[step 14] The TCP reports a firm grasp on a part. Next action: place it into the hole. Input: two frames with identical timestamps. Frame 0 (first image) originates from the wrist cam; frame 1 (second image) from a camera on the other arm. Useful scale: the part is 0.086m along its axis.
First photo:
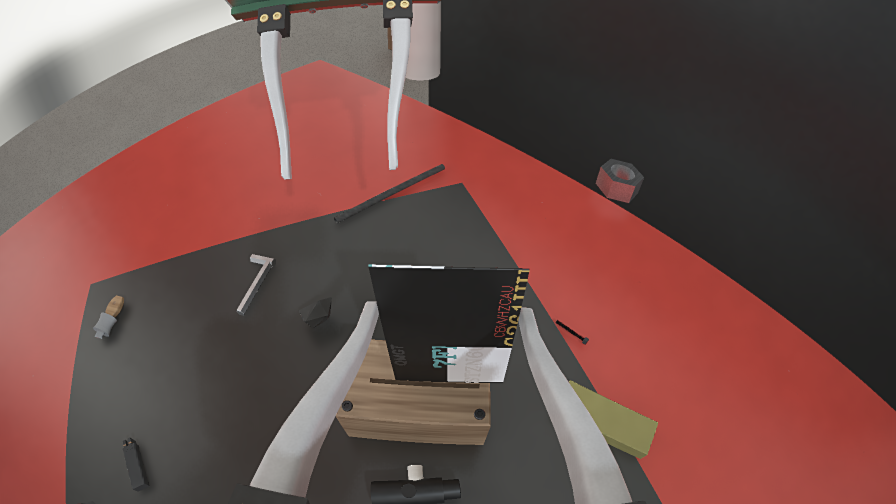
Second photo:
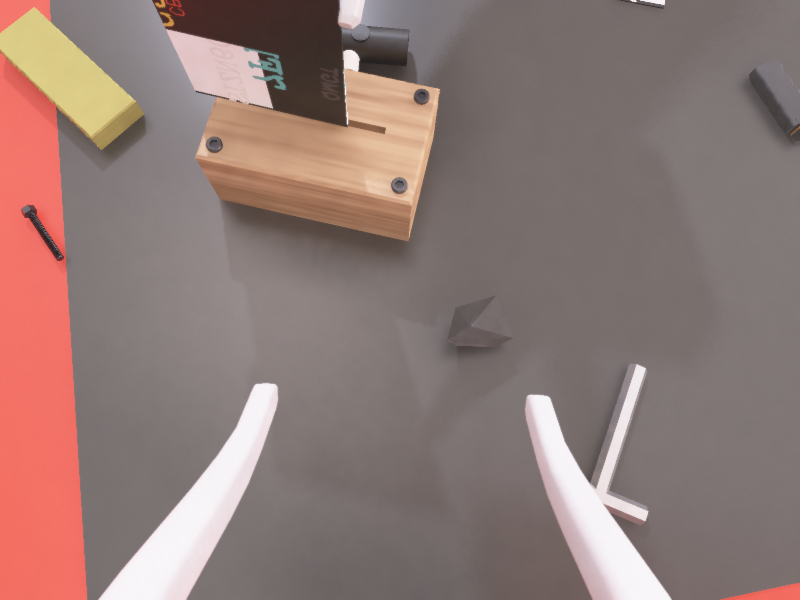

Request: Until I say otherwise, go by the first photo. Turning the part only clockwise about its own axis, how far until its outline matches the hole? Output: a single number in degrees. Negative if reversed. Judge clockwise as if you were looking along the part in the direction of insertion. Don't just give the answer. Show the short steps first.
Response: Across its tip, its midline runs from x=398, y=379 to x=500, y=382
Matched to the hole, that would run from x=398, y=379 to x=500, y=382
So it's rolled about 0°
=> 0
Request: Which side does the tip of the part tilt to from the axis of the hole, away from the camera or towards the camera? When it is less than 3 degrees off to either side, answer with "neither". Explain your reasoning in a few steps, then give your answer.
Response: Tip at x=449, y=381
50 mm back along its center line: x=448, y=327
If it were straight, that would be at x=452, y=330
The difference has a component of 2.9 px away from the camera
At about 2.12 px/mm, that's 2.9 / 2.12 = 1.4 mm
Its top leans asin(1.4 / 50) = 2° that way, so its tip points towards the camera
=> neither
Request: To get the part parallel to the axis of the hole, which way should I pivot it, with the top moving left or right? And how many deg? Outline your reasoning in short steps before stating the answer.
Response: Tip at x=449, y=381
50 mm back along its center line: x=448, y=327
If it were straight, that would be at x=452, y=330
The difference has a component of 3.6 px left
At about 2.51 px/mm, that's 3.6 / 2.51 = 1.4 mm
Its top leans asin(1.4 / 50) = 2° that way, so its tip points right
=> 2 degrees right
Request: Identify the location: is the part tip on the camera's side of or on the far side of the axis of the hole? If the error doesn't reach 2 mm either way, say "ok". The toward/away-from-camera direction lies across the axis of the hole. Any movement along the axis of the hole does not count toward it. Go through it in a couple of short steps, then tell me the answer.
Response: The first photo: tip at x=449, y=381, hole at x=424, y=384
The second photo: tip at x=272, y=108, hole at x=307, y=113
Let g be the gap along the axis, d the offset away from the first photo's camera, and s the offset to the right in the first photo
s ≈ 12.3 mm
In the first photo it looks 0.5 mm out along the axis: 0.41 g + 0.91 d - 0.07 s = 0.5
In the second photo it looks 3.8 mm out along the axis: 0.51 g - 0.79 d + 0.34 s = 3.8
Solving: g = 0.9 mm, d = 1.1 mm
=> ok
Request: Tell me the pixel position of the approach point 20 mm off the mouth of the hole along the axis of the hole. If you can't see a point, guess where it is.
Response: x=423, y=366
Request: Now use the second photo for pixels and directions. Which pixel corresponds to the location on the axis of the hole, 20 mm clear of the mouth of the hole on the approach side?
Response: x=300, y=81
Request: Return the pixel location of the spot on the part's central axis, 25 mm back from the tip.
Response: x=260, y=68
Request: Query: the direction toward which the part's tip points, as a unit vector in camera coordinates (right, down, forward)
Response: [-0.04, 0.23, 0.97]
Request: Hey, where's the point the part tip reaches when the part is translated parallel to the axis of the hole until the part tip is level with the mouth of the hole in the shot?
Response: x=272, y=110
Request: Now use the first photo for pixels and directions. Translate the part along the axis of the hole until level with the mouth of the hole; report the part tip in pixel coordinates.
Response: x=448, y=382
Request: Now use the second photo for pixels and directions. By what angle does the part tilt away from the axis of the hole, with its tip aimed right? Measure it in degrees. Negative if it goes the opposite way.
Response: -1
